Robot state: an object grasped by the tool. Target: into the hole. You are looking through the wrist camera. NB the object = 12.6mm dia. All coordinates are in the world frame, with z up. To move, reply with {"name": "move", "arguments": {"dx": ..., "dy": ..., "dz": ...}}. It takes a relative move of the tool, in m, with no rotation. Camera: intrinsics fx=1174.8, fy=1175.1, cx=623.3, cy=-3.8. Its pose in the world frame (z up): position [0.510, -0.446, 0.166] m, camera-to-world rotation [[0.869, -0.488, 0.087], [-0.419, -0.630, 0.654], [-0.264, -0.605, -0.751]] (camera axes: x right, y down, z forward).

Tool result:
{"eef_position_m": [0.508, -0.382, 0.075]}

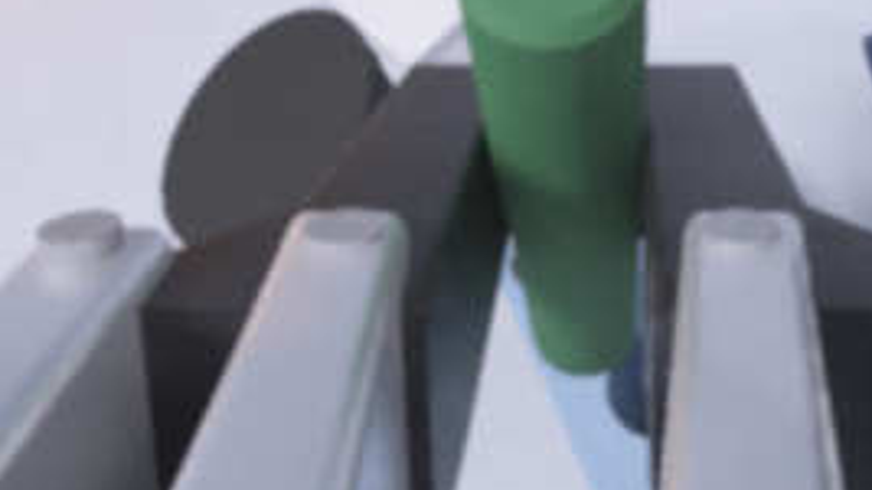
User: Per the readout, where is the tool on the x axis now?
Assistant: 0.508 m
